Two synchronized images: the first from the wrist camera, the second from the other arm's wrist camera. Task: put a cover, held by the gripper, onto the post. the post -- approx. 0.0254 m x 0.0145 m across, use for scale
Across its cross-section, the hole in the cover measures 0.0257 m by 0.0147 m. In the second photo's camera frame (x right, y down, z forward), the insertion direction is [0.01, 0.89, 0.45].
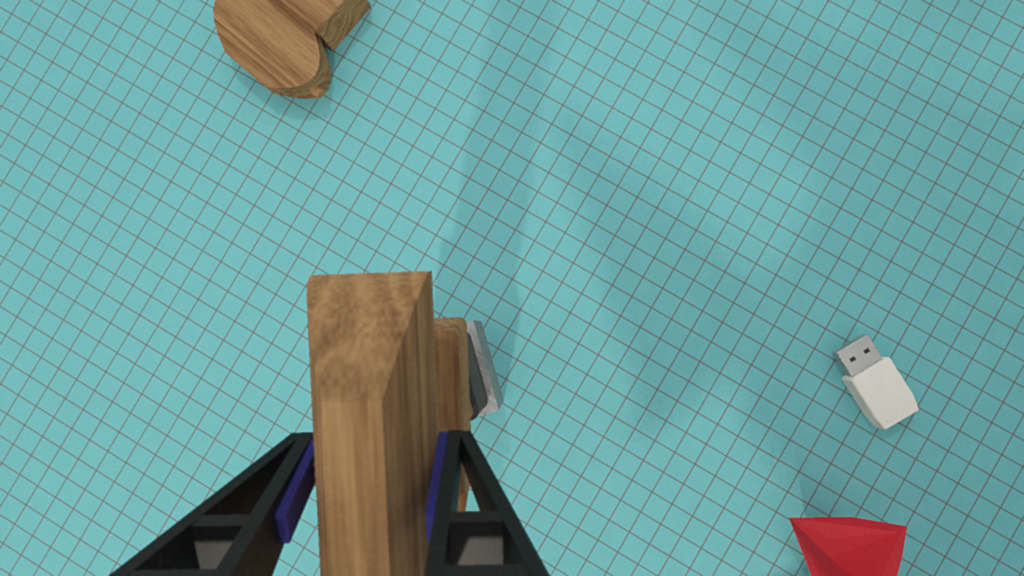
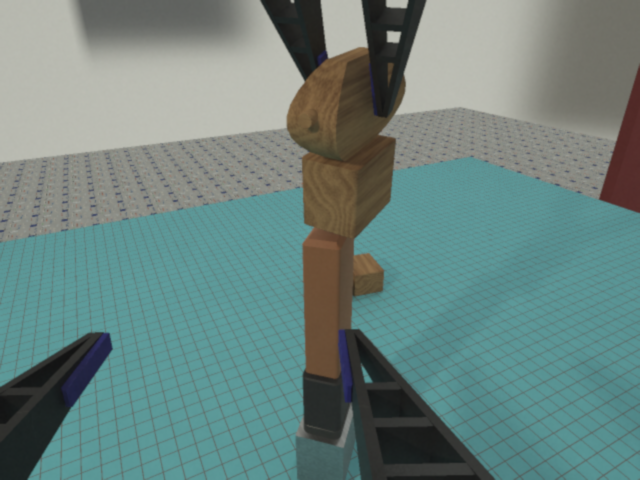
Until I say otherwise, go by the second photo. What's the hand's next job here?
Tilt the cover's tail end 7 degrees further from the camera, pivoting on its leading end. Roll it 14 degrees anticlockwise, as seen from its tail end. Move the cover 7.0 mm to the left and 1.2 mm further from the camera. Then push it straight on.

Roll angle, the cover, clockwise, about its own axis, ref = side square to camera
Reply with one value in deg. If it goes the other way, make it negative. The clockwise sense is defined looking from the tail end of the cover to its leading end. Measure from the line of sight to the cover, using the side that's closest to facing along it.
+26

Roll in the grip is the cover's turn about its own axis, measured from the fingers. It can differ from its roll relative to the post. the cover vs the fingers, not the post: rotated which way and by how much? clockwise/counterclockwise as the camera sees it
counterclockwise, 2°
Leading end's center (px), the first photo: [417, 397]
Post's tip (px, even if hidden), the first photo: [392, 405]
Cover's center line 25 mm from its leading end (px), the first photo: [397, 430]
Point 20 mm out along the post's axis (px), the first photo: [367, 418]
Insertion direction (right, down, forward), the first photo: [0.04, 0.05, 1.00]
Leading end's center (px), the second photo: [348, 211]
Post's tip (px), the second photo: [329, 227]
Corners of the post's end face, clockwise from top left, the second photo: [323, 215], [350, 218], [336, 242], [306, 238]
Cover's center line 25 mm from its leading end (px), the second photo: [350, 146]
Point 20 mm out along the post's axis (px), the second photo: [330, 177]
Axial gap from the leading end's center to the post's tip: 7.2 mm
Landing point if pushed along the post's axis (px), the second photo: [348, 229]
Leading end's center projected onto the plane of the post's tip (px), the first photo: [424, 394]

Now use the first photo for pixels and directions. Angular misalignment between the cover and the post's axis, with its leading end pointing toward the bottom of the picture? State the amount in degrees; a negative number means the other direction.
-6

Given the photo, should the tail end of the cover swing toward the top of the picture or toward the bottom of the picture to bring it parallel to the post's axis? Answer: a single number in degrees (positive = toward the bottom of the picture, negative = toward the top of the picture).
-6
